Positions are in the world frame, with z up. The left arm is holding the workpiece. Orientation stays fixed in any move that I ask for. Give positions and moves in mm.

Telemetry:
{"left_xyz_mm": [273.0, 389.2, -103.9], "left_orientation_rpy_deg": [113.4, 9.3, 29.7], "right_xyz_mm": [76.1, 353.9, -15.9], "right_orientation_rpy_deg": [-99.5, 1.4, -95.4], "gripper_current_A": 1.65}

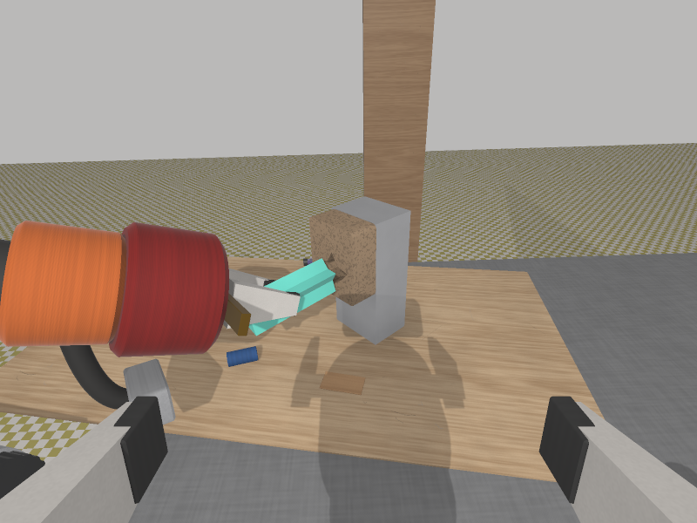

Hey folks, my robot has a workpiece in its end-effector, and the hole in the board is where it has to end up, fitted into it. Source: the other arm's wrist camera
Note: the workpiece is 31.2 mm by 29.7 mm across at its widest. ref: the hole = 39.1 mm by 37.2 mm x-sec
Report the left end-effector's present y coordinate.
389.2 mm
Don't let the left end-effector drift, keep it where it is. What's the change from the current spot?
[0.0, 0.0, 0.0]
